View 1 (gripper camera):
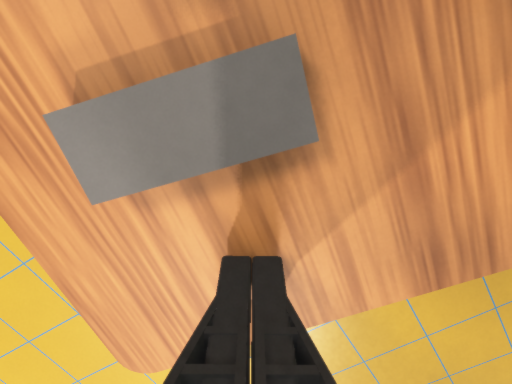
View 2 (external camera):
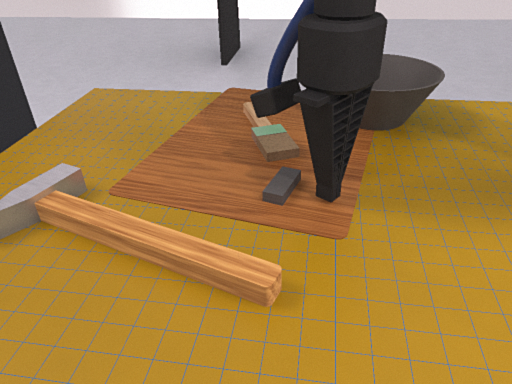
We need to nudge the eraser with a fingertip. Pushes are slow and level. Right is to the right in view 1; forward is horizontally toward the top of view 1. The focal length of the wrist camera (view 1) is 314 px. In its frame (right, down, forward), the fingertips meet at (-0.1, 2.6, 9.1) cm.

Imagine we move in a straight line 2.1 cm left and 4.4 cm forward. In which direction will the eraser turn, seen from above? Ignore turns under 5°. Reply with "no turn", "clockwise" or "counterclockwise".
clockwise

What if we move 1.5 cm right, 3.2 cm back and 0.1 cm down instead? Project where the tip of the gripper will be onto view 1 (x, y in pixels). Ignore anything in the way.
(296, 359)

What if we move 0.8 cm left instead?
(223, 283)

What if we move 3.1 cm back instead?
(252, 359)
